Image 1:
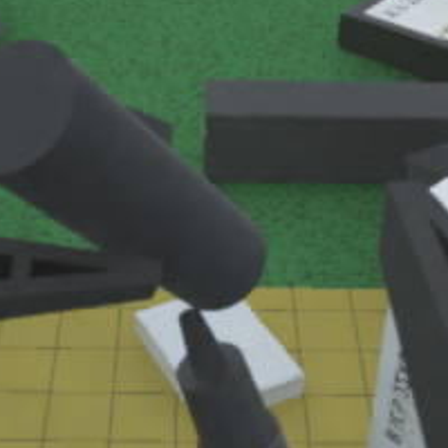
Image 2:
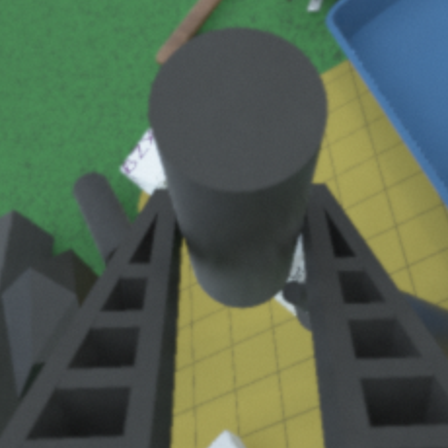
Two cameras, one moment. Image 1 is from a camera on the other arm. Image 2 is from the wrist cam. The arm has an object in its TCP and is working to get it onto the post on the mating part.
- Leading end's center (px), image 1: [217, 260]
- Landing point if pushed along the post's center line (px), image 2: [263, 266]
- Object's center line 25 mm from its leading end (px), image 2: [241, 210]

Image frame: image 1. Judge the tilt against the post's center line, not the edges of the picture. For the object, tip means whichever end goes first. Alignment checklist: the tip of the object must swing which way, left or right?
left
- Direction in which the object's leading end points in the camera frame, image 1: [0.42, 0.34, 0.84]
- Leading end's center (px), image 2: [242, 258]

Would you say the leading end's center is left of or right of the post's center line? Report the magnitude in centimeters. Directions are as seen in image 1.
0.68 cm right

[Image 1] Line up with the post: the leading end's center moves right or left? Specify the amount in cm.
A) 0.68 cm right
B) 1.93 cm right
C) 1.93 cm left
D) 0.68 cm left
D

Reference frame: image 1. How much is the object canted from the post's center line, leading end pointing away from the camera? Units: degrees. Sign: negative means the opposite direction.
30

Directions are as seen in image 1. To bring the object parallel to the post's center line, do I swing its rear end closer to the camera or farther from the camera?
Farther

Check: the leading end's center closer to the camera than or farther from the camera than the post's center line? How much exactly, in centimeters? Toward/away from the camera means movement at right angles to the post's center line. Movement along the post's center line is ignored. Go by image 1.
0.20 cm farther

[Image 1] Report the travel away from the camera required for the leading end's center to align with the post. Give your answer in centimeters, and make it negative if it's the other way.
-0.20
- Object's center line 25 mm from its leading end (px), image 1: [140, 202]
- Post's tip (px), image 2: [291, 291]
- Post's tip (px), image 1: [189, 315]
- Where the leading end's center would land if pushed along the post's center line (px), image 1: [229, 291]
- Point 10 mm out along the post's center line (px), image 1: [168, 263]
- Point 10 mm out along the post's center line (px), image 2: [257, 280]
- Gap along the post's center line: 0.60 cm
